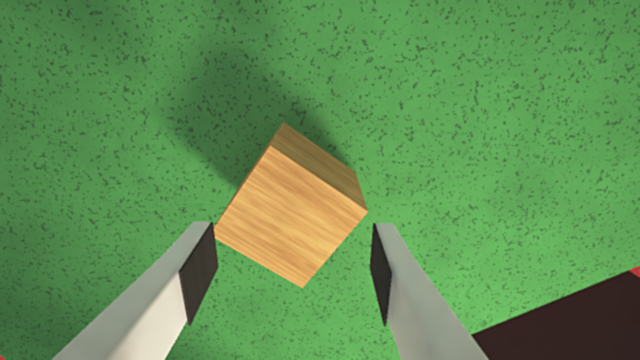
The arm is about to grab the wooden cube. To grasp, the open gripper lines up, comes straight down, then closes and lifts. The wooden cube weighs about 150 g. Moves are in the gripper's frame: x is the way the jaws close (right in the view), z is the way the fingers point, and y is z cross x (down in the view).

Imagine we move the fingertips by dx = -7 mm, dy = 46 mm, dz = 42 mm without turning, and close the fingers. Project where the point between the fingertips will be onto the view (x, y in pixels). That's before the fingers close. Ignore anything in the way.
[289, 272]

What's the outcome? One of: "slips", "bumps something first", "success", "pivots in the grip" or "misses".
slips
